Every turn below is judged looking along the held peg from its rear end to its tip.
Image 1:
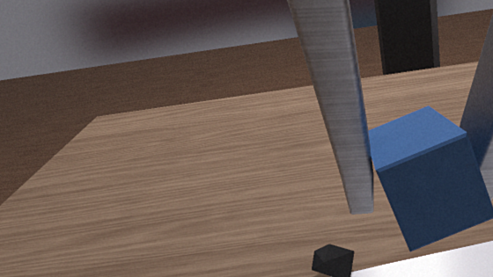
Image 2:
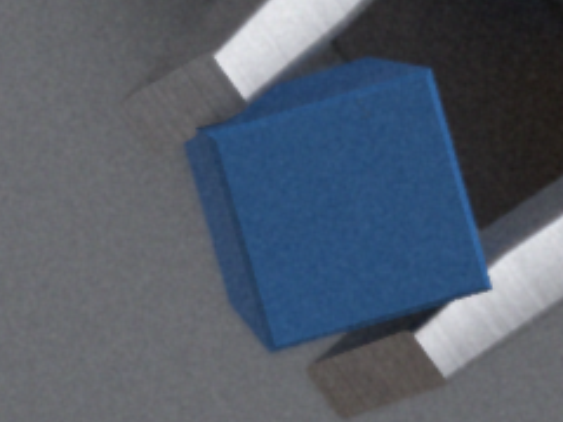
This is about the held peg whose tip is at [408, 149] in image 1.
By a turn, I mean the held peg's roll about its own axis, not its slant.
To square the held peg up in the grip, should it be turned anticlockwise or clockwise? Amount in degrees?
clockwise, 19°

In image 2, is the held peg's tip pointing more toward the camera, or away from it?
toward

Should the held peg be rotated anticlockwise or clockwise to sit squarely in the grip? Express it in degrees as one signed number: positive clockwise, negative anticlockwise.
19

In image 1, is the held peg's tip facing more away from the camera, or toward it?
away
